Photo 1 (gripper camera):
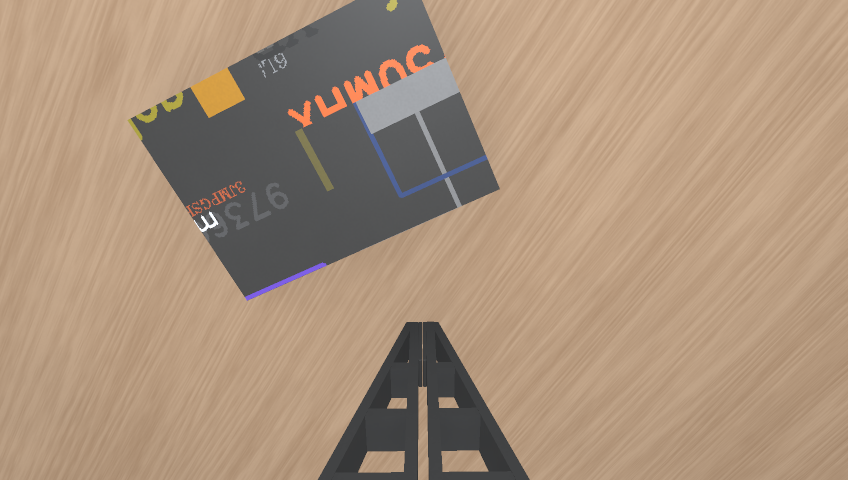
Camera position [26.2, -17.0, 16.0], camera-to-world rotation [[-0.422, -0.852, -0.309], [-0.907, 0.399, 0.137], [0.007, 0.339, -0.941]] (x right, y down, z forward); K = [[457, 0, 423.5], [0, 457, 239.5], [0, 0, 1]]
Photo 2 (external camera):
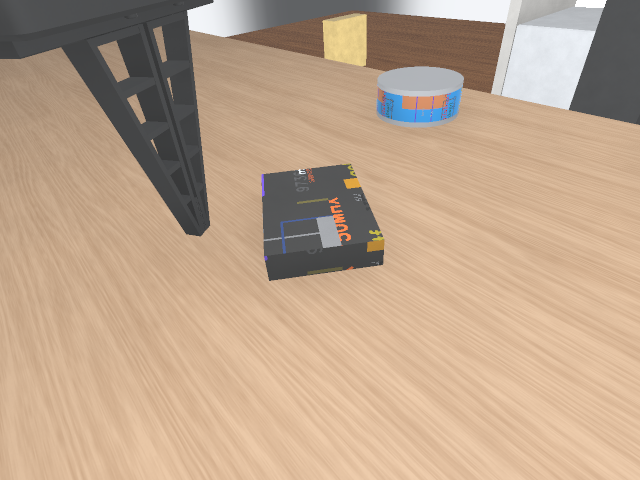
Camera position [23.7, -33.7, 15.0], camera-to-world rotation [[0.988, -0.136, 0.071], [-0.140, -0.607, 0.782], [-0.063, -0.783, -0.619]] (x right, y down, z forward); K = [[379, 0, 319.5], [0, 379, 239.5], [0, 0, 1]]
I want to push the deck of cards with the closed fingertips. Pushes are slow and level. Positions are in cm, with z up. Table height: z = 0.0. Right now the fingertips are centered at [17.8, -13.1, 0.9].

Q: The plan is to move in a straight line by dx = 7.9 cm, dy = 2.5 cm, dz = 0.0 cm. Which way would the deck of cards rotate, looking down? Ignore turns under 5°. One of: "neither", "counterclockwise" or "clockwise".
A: clockwise
